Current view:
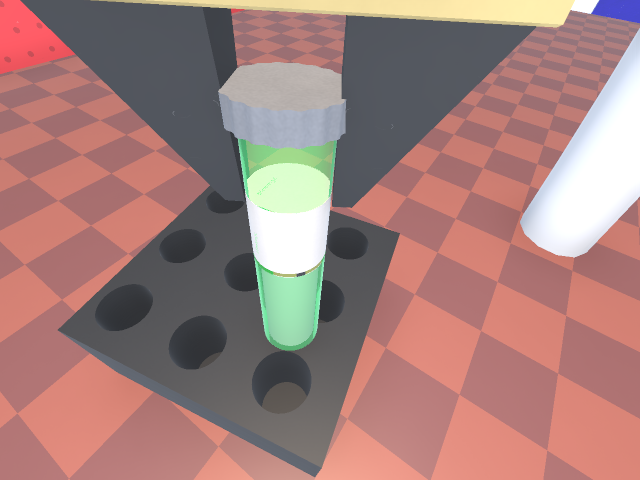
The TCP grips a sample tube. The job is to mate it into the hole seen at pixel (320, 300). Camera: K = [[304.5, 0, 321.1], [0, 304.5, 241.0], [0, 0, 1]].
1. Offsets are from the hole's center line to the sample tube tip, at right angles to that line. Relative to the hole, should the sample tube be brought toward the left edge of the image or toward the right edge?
It should be brought toward the right edge.

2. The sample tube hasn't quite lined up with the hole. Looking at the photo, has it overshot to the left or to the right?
It has overshot to the left.

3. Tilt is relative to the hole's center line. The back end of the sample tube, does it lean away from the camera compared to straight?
Yes

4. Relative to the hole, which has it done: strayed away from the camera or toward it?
toward

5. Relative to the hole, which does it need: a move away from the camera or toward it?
away
